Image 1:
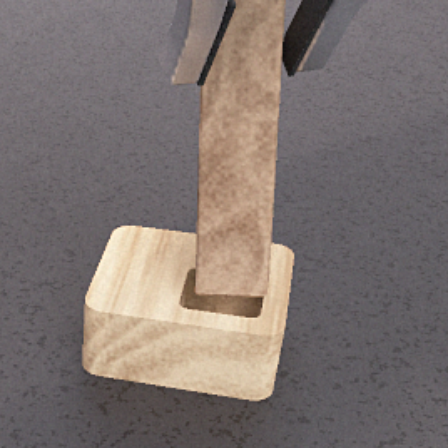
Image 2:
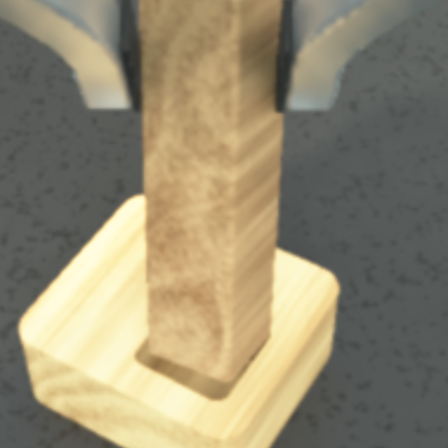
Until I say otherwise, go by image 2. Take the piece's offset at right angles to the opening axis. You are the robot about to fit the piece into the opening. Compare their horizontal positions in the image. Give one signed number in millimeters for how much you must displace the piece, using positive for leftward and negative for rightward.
+1 mm
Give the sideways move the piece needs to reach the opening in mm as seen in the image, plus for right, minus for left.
-1 mm
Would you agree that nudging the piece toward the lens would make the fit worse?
Yes
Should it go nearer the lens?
No
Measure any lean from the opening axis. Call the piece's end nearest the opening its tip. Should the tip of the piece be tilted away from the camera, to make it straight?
Yes
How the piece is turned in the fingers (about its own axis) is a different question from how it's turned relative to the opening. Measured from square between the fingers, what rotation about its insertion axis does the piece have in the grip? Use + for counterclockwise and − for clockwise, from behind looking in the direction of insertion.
-29°
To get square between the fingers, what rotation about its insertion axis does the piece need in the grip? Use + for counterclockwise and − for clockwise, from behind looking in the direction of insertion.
29°
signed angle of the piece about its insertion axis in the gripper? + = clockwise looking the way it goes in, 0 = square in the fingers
+29°
